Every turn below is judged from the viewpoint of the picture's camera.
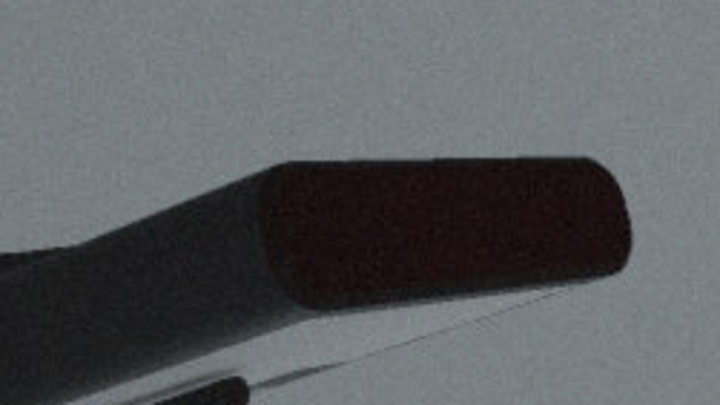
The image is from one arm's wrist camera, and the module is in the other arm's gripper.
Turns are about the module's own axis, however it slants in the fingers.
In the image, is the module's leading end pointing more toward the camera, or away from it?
Toward
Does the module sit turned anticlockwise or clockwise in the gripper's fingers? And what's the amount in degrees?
Anticlockwise, 19.3°
